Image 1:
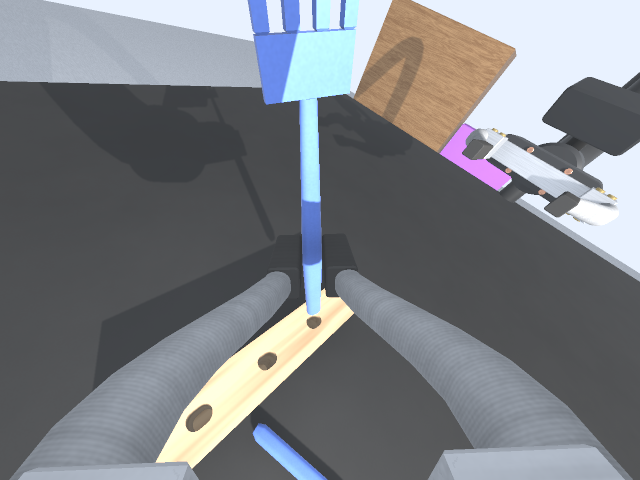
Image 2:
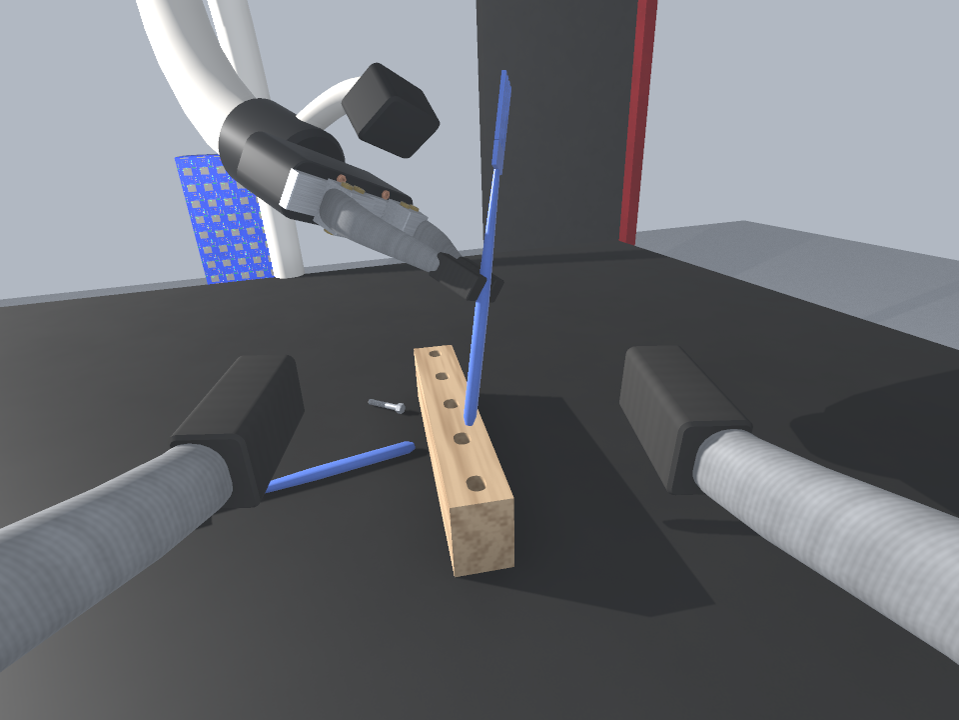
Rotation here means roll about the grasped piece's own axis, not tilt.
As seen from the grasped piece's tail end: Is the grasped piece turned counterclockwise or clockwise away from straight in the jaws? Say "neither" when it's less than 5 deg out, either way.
Counterclockwise
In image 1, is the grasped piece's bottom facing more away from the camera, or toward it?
Away
